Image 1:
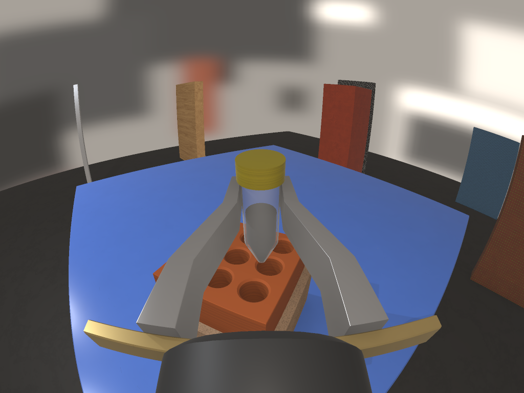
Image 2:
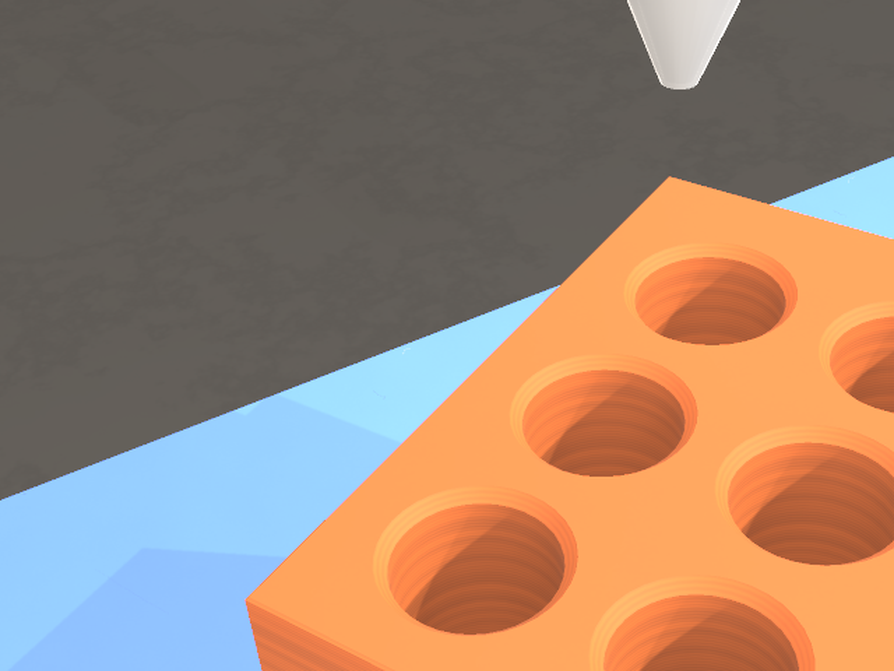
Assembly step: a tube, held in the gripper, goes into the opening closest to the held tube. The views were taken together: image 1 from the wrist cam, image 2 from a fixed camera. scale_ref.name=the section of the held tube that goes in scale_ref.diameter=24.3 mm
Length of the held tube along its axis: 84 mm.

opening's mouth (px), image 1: [253, 289]
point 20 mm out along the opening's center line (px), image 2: [711, 196]
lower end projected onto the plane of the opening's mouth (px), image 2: [677, 275]
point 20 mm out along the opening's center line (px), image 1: [253, 273]
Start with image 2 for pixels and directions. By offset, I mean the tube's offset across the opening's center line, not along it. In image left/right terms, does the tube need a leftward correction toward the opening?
No
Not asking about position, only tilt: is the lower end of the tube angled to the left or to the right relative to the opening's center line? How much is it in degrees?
left, 2.2 degrees
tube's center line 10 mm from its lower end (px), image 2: [681, 24]
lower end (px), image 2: [678, 82]
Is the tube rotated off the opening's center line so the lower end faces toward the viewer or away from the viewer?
toward
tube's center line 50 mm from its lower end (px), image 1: [260, 207]
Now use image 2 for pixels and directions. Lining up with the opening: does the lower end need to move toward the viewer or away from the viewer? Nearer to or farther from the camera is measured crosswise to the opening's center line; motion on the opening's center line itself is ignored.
toward
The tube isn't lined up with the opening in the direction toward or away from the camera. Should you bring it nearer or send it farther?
Nearer
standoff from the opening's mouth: 39.3 mm
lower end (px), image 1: [261, 260]
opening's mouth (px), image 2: [709, 291]
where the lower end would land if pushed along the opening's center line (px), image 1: [260, 293]
